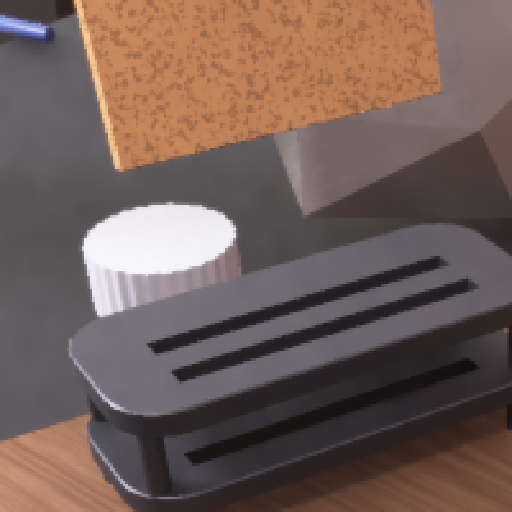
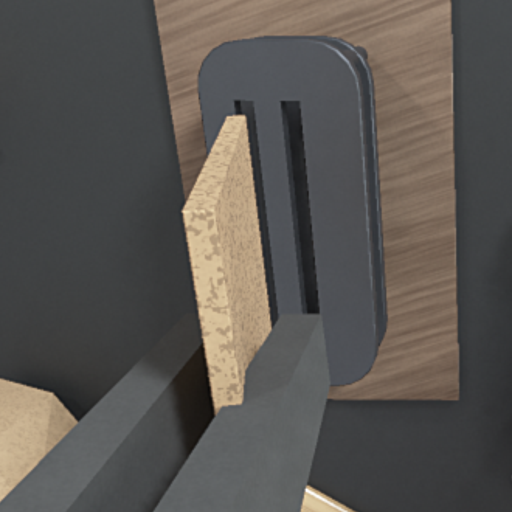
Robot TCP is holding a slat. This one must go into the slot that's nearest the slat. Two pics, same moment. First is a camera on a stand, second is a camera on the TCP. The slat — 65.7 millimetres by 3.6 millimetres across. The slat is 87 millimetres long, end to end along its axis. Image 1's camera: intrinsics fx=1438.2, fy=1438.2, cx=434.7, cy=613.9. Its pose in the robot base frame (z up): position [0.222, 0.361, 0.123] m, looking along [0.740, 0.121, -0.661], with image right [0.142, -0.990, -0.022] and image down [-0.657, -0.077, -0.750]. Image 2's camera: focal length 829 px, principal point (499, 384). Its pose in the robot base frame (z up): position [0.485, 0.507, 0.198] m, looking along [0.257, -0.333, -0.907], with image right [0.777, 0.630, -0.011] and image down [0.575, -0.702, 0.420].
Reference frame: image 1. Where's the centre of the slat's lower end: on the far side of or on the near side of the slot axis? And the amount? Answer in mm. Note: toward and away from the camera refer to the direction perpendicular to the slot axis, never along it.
2.7 mm to the near side
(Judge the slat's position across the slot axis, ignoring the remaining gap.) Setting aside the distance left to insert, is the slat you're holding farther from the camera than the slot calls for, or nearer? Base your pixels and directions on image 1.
Nearer
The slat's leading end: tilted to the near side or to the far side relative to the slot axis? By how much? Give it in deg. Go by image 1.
13 deg to the near side
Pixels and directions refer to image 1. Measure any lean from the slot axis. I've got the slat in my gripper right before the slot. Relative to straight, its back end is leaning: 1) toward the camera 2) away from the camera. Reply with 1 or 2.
2
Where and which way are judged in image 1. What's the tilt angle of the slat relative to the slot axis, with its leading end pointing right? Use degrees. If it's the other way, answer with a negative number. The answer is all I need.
5
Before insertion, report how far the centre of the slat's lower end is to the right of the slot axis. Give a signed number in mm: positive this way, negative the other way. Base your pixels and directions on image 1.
-0.5
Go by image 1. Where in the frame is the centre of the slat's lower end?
(285, 129)
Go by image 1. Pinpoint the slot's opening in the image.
(304, 302)
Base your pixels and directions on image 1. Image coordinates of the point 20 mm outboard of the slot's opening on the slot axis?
(295, 211)
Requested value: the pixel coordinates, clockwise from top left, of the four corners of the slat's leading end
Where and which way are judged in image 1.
(115, 169), (433, 91), (442, 92), (122, 171)
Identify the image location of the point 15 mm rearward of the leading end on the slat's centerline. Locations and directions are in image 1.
(269, 44)
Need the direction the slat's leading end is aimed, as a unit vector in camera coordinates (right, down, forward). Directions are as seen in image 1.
[0.14, 0.86, 0.48]
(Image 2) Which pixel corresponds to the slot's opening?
(302, 230)
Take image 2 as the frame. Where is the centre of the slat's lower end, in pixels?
(255, 265)
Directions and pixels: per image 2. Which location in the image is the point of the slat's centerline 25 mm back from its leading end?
(251, 300)
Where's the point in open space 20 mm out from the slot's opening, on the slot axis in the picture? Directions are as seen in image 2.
(284, 250)
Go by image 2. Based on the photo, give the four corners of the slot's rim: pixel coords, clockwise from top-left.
(280, 100), (299, 100), (322, 345), (305, 345)
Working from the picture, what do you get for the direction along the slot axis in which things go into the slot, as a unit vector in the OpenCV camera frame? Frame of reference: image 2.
[0.01, -0.42, 0.91]
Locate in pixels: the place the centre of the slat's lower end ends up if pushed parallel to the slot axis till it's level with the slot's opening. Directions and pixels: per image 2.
(294, 225)
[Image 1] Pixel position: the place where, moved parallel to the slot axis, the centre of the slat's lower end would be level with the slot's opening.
(302, 309)
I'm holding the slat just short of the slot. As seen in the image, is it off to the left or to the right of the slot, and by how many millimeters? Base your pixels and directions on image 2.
To the left, 2.2 mm
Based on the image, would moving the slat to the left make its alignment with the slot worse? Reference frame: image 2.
Yes
